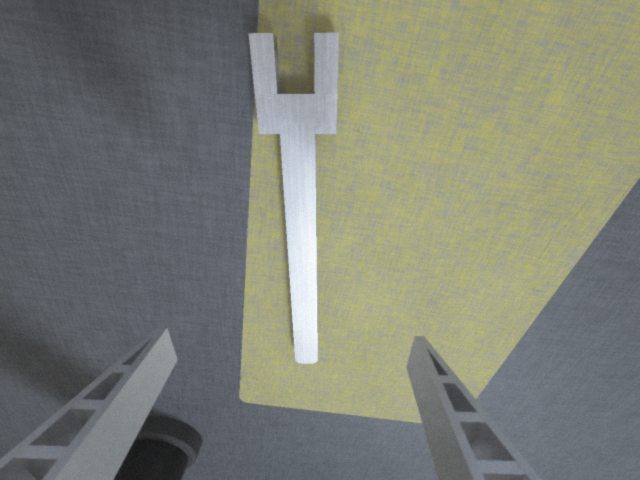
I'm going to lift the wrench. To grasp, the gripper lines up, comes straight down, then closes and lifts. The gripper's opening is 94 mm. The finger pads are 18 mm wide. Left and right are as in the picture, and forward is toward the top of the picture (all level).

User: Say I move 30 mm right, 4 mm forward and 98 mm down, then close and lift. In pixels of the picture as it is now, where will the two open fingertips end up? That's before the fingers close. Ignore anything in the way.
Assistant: [282, 228] and [414, 232]

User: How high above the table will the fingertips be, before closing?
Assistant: 5 mm

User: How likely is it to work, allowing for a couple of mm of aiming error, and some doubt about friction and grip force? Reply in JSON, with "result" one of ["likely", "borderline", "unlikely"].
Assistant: {"result": "likely"}

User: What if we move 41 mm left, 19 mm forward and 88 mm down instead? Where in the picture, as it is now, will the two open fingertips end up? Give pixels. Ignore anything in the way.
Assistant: [171, 214] and [314, 218]

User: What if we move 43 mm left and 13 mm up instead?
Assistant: [32, 372] and [297, 381]

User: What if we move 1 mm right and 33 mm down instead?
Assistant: [207, 291] and [393, 297]

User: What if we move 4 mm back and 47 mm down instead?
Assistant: [217, 280] and [385, 285]

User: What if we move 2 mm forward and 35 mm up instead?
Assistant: [105, 443] and [448, 454]

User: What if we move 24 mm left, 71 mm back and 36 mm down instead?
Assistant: [191, 376] and [338, 380]

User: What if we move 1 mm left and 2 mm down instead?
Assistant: [173, 339] and [406, 347]

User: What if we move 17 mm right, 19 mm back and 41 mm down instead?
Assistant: [247, 309] and [414, 315]
